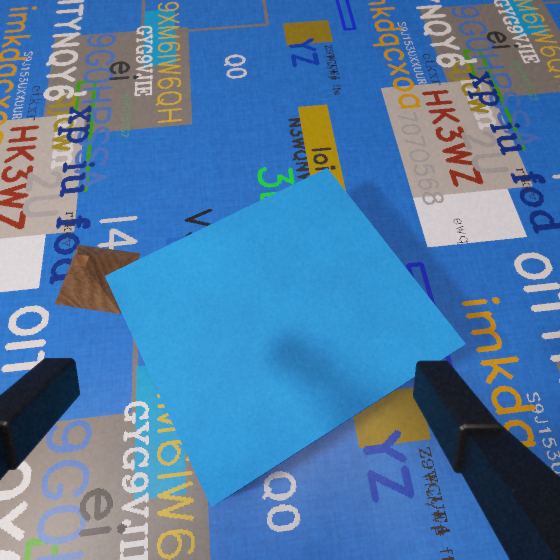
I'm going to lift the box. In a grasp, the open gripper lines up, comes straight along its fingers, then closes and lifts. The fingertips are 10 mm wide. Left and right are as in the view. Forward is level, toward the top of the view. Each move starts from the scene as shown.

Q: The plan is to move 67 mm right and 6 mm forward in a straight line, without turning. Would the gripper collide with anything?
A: No

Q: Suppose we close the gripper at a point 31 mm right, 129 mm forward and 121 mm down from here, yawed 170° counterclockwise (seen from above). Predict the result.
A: It slips out as the fingers close.
